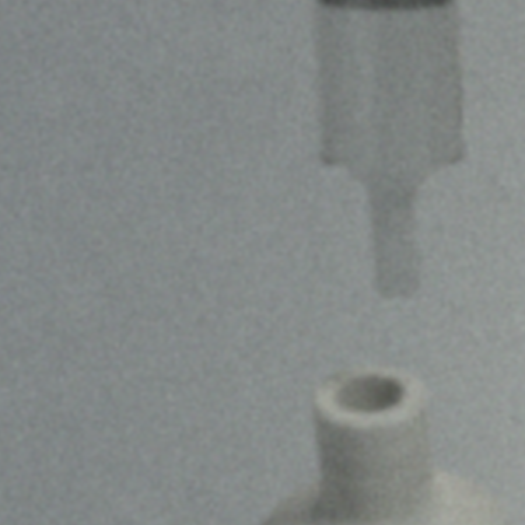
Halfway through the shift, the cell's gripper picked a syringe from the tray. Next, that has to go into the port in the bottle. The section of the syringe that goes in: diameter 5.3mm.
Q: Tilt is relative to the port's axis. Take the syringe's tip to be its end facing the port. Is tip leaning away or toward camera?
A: toward

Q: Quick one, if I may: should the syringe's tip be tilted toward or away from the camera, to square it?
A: Away

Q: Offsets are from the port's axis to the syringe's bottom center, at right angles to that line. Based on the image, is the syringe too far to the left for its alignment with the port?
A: No

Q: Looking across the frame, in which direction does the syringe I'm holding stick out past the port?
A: To the right.

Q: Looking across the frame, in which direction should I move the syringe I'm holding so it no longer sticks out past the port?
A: To the left.

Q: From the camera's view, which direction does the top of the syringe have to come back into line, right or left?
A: Left

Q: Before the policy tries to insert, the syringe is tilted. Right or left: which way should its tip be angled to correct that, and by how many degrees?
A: Right, 2 degrees

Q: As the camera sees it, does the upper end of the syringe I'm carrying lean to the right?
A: Yes
